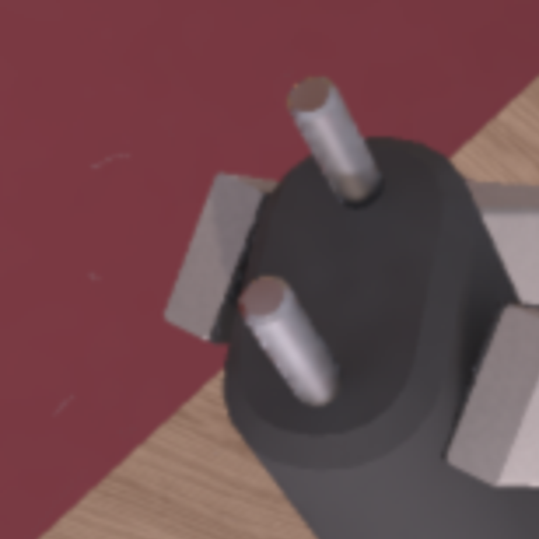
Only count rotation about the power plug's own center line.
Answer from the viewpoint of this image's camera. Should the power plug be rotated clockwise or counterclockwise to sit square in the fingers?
Clockwise

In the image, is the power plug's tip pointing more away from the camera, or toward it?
Toward

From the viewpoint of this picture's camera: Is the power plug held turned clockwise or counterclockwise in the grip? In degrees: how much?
Counterclockwise, 22 deg

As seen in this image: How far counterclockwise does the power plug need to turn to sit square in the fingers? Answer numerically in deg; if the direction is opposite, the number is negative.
-22
